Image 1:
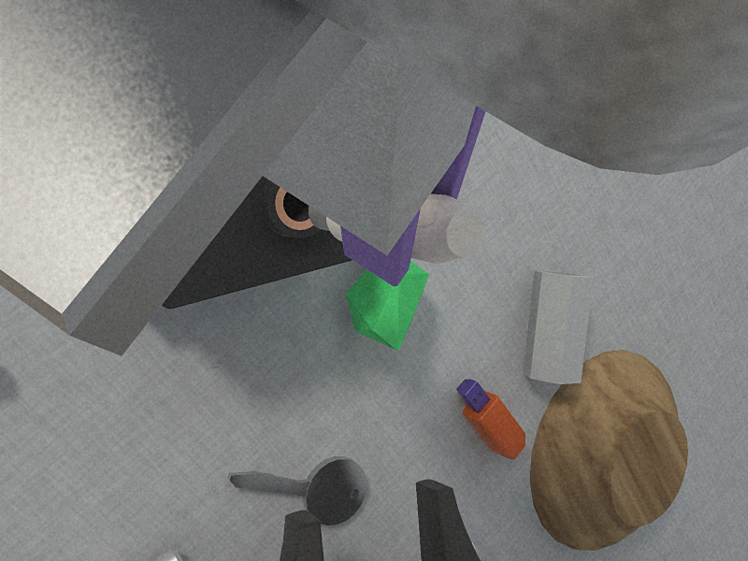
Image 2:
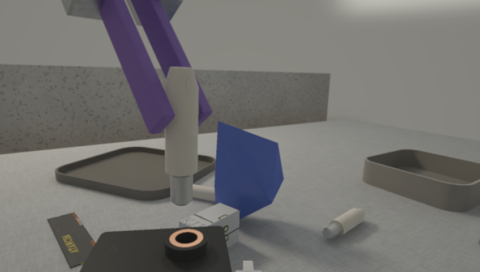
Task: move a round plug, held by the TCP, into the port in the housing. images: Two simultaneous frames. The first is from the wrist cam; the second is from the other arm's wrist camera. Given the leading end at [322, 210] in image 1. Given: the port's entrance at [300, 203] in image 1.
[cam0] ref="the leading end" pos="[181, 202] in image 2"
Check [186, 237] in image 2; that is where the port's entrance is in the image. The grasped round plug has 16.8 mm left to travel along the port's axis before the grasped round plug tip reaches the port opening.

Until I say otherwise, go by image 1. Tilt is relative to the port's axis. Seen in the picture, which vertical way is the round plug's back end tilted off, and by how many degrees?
Down, 3°

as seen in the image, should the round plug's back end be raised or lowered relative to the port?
it should be raised.

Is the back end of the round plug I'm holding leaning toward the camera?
No.

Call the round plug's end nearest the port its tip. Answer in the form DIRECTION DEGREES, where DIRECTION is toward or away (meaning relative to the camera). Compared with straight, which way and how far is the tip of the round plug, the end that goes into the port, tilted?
toward 2

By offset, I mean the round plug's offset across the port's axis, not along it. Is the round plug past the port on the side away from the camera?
No

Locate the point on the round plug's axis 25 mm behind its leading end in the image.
[376, 219]

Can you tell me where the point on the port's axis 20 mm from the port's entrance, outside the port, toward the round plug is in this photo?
[333, 204]

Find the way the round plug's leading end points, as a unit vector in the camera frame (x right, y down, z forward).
[-0.52, -0.16, 0.84]

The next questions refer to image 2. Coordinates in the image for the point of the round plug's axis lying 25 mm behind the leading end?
[181, 143]

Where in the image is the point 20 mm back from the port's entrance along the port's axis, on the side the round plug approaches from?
[185, 193]

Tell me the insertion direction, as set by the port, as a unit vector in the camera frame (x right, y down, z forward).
[-0.02, 0.98, 0.21]

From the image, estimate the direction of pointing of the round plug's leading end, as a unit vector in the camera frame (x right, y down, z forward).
[-0.05, 0.97, 0.25]

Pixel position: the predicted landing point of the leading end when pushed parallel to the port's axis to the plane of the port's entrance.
[182, 239]

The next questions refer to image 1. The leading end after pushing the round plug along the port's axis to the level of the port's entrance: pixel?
[295, 209]

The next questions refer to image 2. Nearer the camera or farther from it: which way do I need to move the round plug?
Farther from it.

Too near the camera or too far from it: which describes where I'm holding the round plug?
Too near the camera.
